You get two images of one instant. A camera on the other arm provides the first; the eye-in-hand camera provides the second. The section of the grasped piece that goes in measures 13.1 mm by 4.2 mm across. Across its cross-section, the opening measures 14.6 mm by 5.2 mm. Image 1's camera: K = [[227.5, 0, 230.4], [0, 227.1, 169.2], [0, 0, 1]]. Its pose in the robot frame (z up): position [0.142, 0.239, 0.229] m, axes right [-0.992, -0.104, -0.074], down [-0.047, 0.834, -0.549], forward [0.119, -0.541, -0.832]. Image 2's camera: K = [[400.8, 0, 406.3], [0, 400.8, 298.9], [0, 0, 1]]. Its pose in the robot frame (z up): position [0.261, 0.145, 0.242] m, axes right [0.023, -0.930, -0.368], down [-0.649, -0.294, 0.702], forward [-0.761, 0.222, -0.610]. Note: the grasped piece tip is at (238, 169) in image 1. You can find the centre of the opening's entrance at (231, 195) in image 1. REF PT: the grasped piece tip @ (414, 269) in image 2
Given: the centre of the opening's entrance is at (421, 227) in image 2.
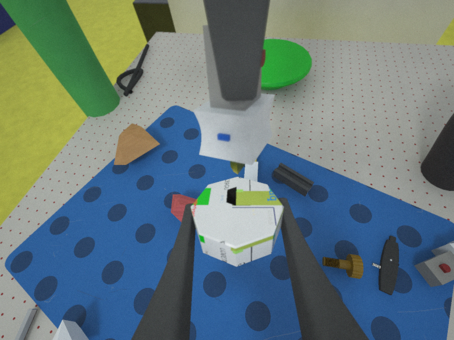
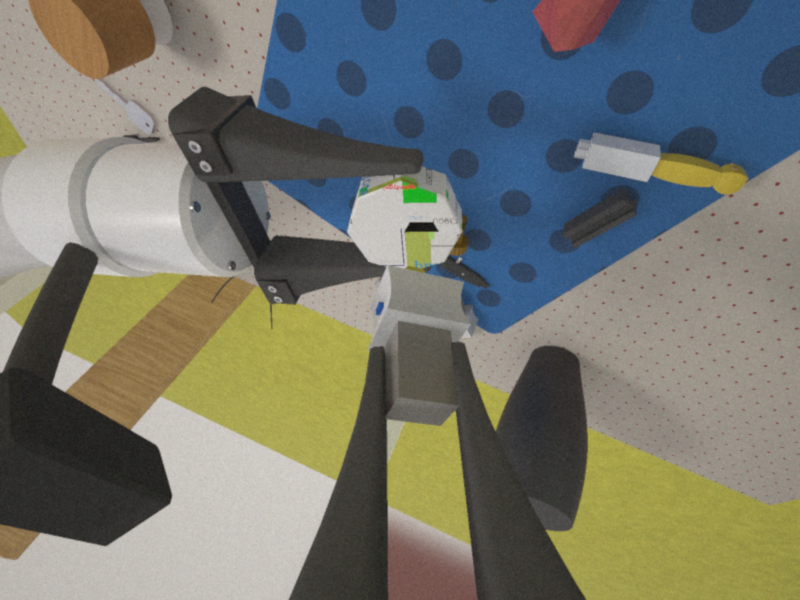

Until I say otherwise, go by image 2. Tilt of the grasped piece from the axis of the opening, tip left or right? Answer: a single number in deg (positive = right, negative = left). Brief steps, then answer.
Tip at (414, 269)
50 mm back along its center line: (419, 385)
If it were straight, that would be at (406, 385)
The difference has a component of 13.1 px right
At about 3.3 px/mm, that's 13.1 / 3.3 = 4.0 mm
Its back end leans asin(4.0 / 50) = 5° that way, so its tip points left
Answer: -5
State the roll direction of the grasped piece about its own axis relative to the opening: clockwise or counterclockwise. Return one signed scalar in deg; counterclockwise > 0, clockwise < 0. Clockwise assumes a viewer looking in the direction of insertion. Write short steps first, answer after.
Across its tip, its midline runs from (403, 267) to (424, 272)
Matched to the opening, that would run from (403, 270) to (425, 269)
So it's rolled about 22° clockwise
Answer: -22
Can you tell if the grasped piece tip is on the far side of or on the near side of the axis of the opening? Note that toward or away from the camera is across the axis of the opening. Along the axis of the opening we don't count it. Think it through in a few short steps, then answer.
Image 2: tip at (414, 269), opening at (421, 227)
Image 1: tip at (238, 169), opening at (231, 195)
Let g be the gap along the axis, d the offset away from image 2's camera, and s the offset to the right in image 2
s ≈ -1.9 mm
In image 2 it looks 16.2 mm out along the axis: 0.62 g + 0.78 d + 0.01 s = 16.2
In image 1 it looks 12.4 mm out along the axis: 0.71 g - 0.12 d + 0.7 s = 12.4
Solving: g = 20.1 mm, d = 4.8 mm
Answer: Far side
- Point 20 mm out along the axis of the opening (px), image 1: (229, 166)
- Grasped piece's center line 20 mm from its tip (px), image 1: (237, 130)
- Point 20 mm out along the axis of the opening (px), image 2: (419, 260)
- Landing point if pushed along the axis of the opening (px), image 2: (416, 235)
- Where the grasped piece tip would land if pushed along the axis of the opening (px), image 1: (239, 198)
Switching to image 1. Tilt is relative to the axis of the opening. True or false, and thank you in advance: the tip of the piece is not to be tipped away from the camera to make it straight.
False
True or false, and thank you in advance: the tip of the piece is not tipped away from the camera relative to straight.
True
